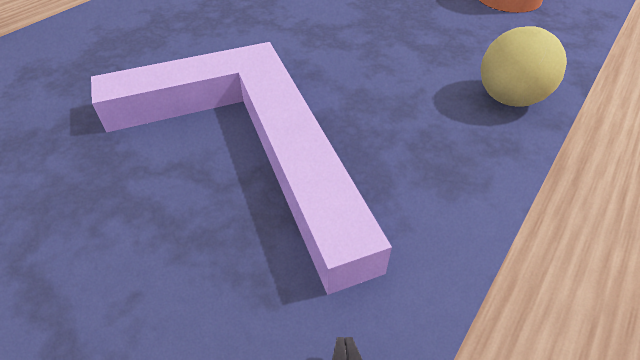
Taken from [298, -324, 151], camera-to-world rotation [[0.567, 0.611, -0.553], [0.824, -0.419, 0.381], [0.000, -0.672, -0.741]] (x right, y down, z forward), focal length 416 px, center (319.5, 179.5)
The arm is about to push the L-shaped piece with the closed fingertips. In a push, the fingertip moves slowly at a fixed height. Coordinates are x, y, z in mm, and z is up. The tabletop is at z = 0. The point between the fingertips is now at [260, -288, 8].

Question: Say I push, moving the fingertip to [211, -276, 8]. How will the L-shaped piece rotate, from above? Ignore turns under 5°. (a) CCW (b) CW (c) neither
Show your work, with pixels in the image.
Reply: The push goes from [344, 349] to [298, 234].
In the image, it goes mostly up.
The center of mass is at [248, 122].
The push's line passes through the center of mass.
Pushing up, through the center of mass, slides it with almost no turn.
Answer: c
